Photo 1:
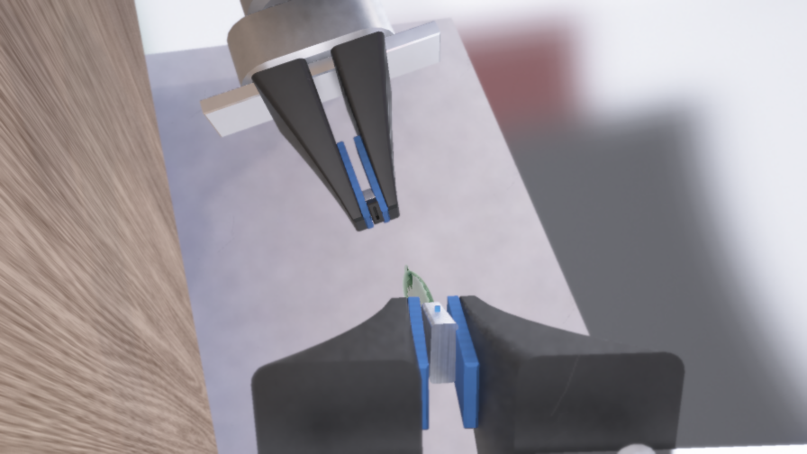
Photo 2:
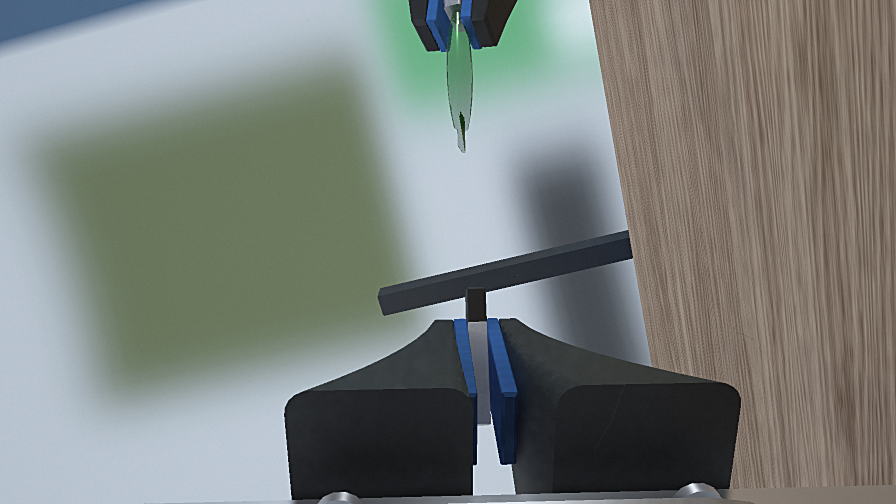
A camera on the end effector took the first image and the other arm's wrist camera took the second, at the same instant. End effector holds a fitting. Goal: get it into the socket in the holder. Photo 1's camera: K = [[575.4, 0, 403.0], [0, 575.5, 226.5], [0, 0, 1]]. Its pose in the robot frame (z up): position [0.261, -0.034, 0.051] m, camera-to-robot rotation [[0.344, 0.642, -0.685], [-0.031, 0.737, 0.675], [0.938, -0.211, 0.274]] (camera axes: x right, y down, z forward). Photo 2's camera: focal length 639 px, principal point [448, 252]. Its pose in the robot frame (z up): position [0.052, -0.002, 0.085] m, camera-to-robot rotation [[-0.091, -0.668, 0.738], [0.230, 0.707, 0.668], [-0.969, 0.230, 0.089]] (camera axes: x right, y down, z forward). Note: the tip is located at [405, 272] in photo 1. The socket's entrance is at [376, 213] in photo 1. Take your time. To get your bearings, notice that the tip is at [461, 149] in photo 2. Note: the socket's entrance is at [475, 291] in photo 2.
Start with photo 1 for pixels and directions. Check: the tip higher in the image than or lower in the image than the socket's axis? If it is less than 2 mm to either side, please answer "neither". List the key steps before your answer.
Tip at [405, 272], socket at [376, 213]
Gap along the axis ≈ 33.6 mm
Pushed straight in, it lands at [389, 239]
Its miss has a component of 26.4 px toward the bottom of the picture
Scale that way ≈ 3.13 px/mm
Offset = 26.4 / 3.13 = 8.4 mm
Final answer: lower
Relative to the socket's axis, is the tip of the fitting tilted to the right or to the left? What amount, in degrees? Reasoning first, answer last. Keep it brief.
Tip at [405, 272]
30 mm back along its center line: [427, 318]
If it were straight, that would be at [427, 316]
The difference has a component of 0.5 px to the left
At about 4.77 px/mm, that's 0.5 / 4.77 = 0.1 mm
Its tail end leans asin(0.1 / 30) = 0° that way
Final answer: 0°
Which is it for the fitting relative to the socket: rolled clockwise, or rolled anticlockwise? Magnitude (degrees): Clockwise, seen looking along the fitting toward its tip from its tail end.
20° clockwise
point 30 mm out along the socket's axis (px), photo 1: [388, 237]
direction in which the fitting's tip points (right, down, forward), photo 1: [-0.15, -0.24, 0.96]
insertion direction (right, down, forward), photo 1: [-0.15, -0.23, 0.96]
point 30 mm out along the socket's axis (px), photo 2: [469, 144]
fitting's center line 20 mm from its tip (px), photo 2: [459, 68]
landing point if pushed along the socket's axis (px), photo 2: [466, 302]
